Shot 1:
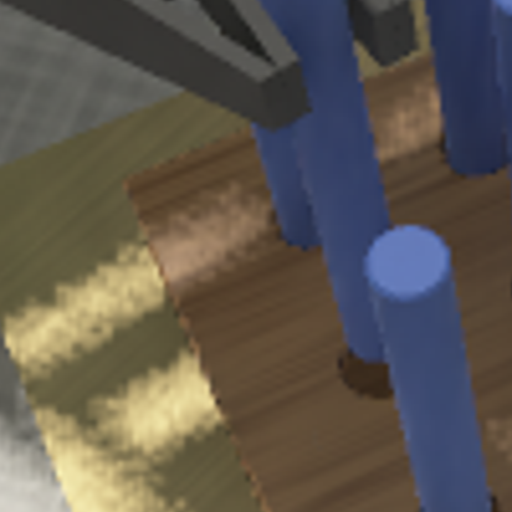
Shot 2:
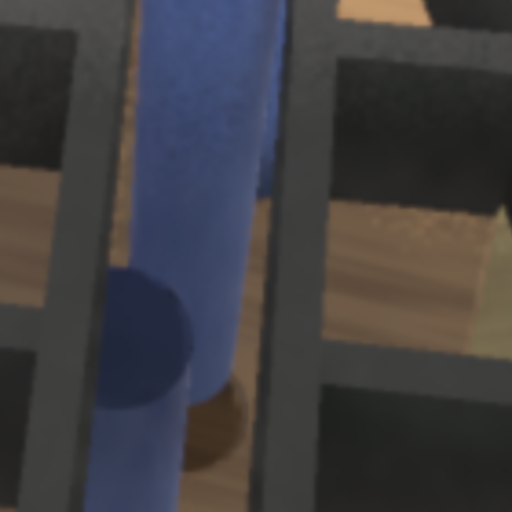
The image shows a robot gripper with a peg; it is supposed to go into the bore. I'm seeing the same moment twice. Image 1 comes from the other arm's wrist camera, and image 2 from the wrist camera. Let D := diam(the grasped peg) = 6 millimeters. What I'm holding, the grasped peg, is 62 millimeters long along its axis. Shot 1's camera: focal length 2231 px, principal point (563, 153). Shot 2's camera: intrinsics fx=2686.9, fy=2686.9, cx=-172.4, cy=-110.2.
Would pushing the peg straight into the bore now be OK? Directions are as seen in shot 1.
Yes. It's lined up and straight, so push it straight in.
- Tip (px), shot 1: (379, 333)
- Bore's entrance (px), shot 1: (381, 362)
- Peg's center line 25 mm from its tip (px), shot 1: (347, 197)
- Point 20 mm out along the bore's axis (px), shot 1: (357, 260)
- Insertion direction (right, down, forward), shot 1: [0.03, 0.52, 0.86]
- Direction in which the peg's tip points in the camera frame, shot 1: [0.03, 0.51, 0.86]
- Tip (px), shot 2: (178, 356)
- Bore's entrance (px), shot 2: (178, 410)
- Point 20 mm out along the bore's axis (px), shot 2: (192, 259)
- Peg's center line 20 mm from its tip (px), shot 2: (193, 191)
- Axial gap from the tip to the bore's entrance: 6.5 mm
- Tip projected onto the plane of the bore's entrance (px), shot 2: (174, 402)
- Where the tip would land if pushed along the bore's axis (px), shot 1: (386, 364)
